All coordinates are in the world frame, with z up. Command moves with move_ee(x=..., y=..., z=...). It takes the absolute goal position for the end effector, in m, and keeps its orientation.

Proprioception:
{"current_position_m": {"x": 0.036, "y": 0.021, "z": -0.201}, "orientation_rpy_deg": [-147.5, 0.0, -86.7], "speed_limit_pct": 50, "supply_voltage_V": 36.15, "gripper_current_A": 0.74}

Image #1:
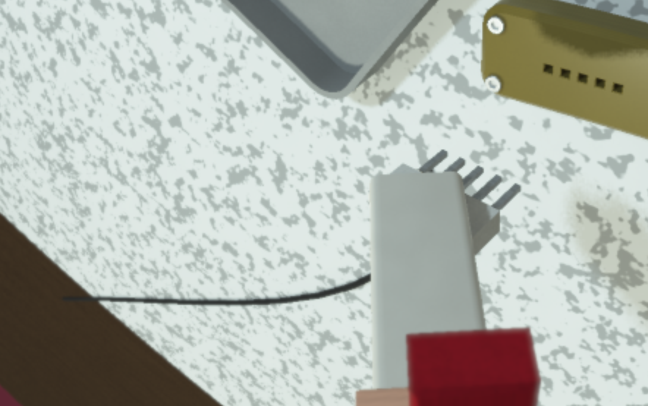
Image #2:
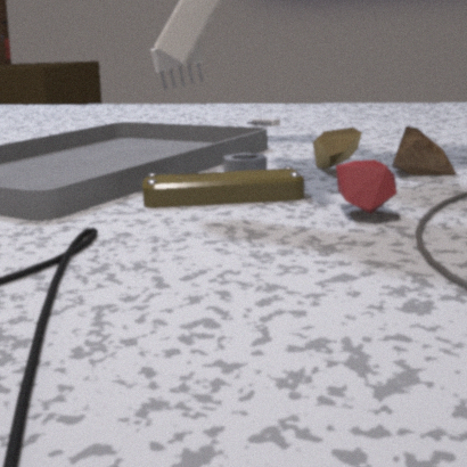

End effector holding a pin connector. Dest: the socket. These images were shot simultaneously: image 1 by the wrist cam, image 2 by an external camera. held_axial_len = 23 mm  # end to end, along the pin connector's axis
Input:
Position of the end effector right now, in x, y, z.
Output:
{"x": 0.036, "y": 0.021, "z": -0.201}

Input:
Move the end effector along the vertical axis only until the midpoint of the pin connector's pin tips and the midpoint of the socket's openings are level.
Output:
move_ee(x=0.036, y=0.021, z=-0.253)

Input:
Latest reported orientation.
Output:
[-147.5, 0.0, -86.7]

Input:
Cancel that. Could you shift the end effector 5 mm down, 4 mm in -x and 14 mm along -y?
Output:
move_ee(x=0.032, y=0.007, z=-0.206)
